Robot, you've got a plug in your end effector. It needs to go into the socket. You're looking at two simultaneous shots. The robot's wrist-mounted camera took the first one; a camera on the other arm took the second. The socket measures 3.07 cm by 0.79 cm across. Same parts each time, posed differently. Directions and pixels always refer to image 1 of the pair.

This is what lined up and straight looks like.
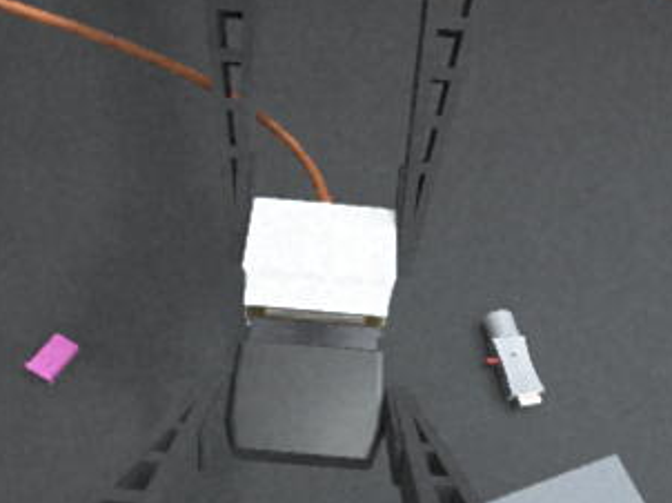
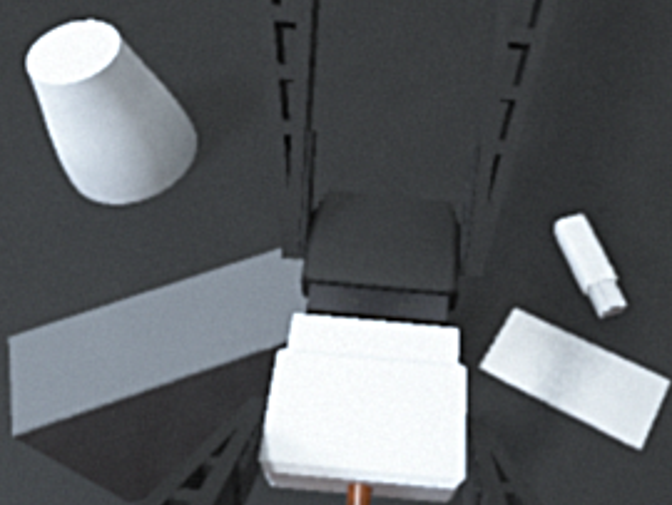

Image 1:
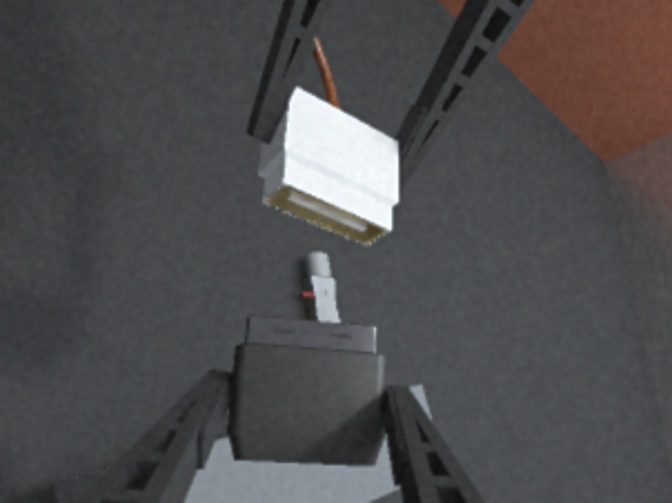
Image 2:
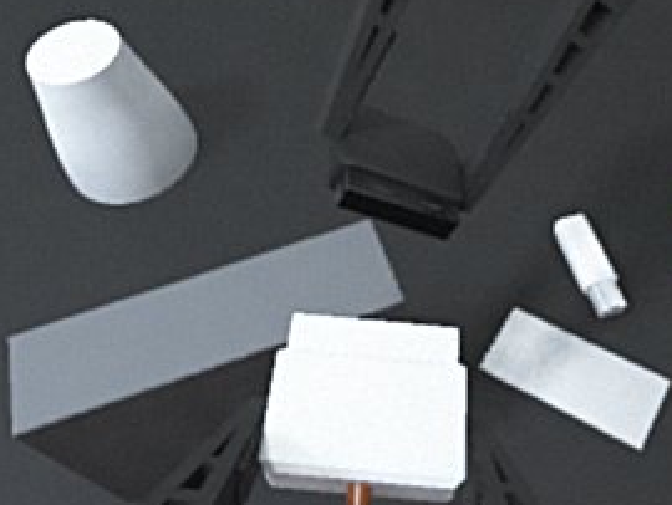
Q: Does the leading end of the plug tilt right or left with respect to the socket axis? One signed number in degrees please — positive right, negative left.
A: -1
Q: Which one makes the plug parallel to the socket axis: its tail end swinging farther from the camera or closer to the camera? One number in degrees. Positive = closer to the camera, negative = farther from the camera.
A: +10
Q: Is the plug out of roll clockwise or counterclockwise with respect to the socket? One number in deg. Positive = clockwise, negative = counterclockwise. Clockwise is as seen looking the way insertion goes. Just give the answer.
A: -23
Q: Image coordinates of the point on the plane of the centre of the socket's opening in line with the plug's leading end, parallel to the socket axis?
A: [318, 212]

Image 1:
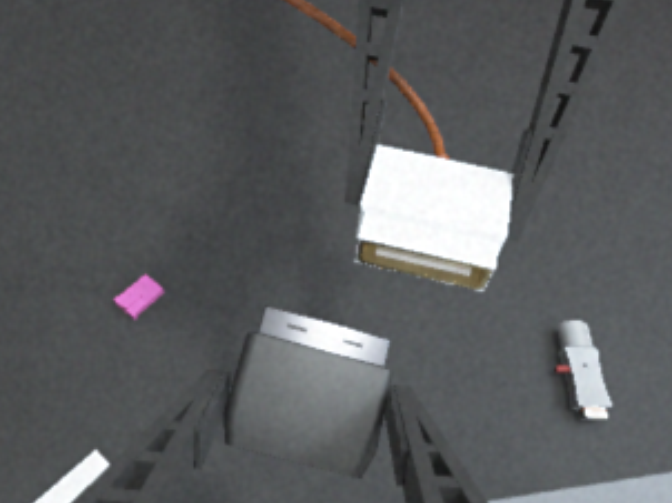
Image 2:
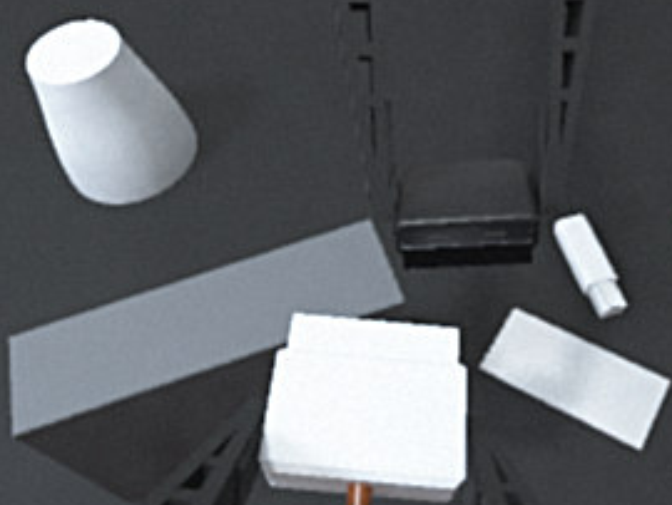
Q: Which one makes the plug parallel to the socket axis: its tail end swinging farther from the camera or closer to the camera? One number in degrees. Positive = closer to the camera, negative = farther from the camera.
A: +14
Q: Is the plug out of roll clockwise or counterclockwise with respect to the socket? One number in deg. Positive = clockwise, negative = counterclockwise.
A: +10
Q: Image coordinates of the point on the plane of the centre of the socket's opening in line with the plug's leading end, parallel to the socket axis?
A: [347, 250]

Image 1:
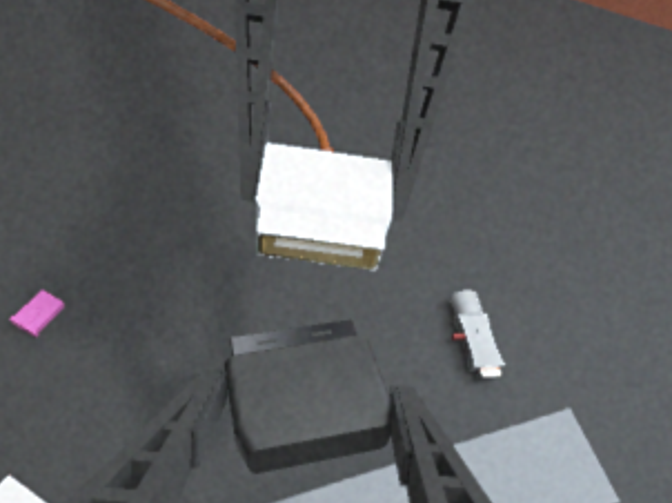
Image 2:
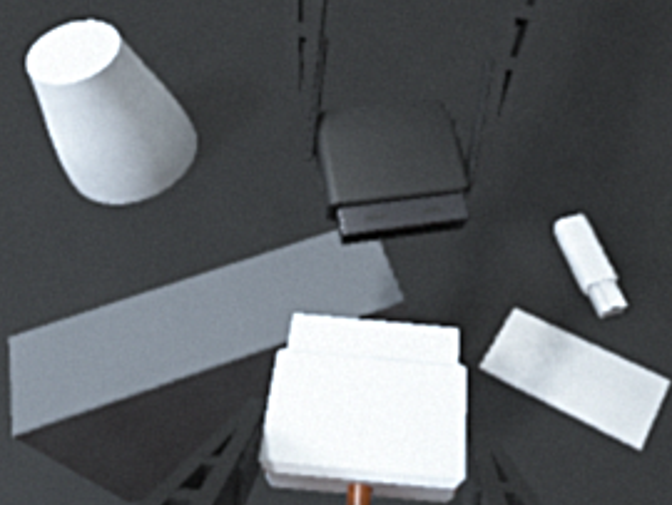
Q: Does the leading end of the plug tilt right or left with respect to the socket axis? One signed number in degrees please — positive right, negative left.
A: -17
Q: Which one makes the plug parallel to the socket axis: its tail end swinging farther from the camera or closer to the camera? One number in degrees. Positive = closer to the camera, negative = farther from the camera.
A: -14
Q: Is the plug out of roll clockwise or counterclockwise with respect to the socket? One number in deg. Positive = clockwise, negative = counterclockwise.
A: -4
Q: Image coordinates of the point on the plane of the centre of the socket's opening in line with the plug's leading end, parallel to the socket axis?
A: [302, 248]
